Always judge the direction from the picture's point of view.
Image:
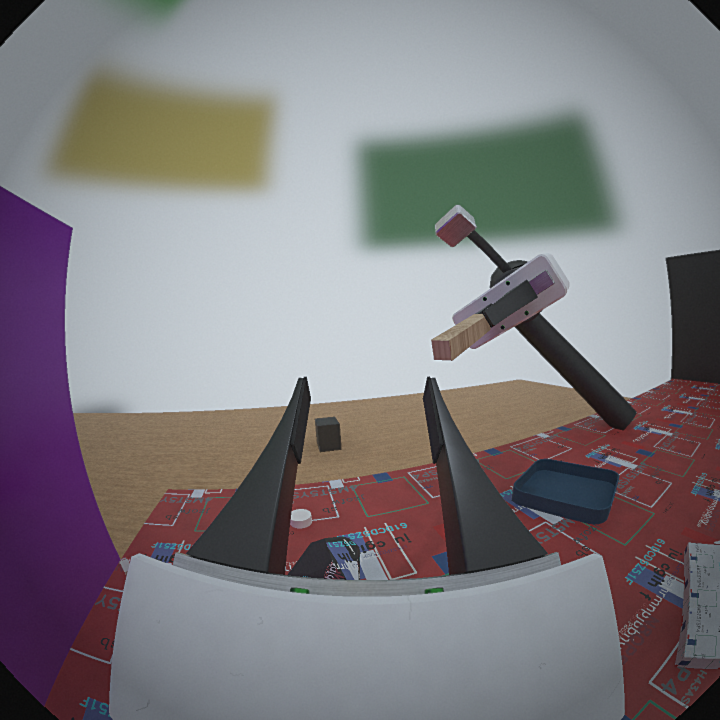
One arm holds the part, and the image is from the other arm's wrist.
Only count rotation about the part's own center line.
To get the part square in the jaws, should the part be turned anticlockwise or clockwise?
anticlockwise
